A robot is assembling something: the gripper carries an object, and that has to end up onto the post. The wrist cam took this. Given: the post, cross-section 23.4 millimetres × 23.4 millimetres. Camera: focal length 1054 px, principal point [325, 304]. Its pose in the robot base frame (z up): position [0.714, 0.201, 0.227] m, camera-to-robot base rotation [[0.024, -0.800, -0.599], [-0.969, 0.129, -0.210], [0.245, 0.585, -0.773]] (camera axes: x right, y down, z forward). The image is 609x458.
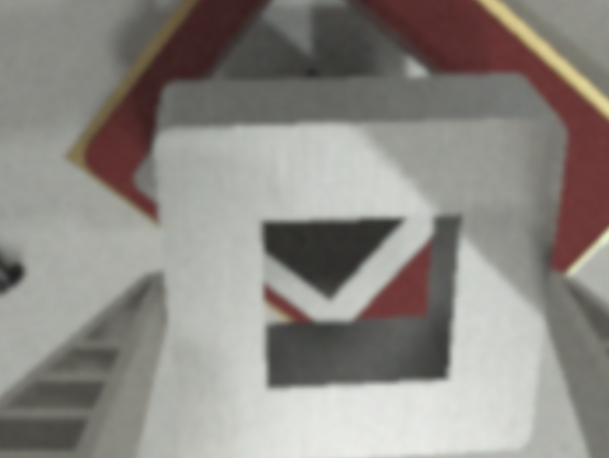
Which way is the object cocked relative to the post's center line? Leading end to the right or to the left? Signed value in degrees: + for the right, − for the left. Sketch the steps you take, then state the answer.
Leading end at [345, 244]
20 mm back along its center line: [358, 299]
If it were straight, that would be at [349, 292]
The difference has a component of 9.0 px to the right
At about 6.23 px/mm, that's 9.0 / 6.23 = 1.4 mm
Its rear end leans asin(1.4 / 20) = 4° that way, so its leading end points to the left
=> -4
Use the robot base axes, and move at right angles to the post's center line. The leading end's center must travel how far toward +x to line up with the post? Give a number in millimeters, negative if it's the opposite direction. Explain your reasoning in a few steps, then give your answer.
Move to the right ≈ -4.0 mm, along [0.08, -0.97, 0.22]
Move away from the viewer ≈ 2.0 mm, along [-0.98, -0.03, 0.21]
x: -4.0 × 0.08 + 2.0 × -0.98 = -2.3 mm
=> -2.3
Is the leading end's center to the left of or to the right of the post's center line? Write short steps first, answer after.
Leading end at [345, 244], post at [322, 224]
Gap along the axis ≈ 15.4 mm
Pushed straight on, it lands at [342, 213]
Its miss has a component of 21.0 px to the right
Scale that way ≈ 5.24 px/mm
Offset = 21.0 / 5.24 = 4.0 mm
=> right
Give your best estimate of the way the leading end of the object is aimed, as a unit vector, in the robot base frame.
[-0.13, -0.16, -0.98]
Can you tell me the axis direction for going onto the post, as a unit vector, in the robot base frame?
[-0.19, -0.23, -0.95]
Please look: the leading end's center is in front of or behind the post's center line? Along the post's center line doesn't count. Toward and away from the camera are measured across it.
in front
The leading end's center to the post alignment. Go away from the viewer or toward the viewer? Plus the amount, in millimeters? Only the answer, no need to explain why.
away, 2.0 mm
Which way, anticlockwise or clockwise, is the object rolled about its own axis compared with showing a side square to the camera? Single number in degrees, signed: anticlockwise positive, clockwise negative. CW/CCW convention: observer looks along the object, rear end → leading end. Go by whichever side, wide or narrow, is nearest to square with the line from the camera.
-13
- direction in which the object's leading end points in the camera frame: [-0.09, -0.49, 0.87]
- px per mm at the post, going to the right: 5.2
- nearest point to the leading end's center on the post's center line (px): [323, 256]
